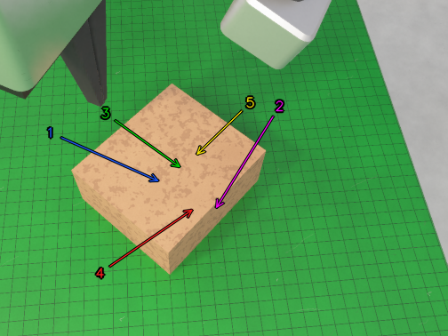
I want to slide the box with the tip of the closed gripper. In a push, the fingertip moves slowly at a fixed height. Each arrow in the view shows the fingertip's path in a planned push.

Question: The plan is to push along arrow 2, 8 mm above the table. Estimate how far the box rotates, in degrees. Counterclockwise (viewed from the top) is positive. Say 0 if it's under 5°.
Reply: -32
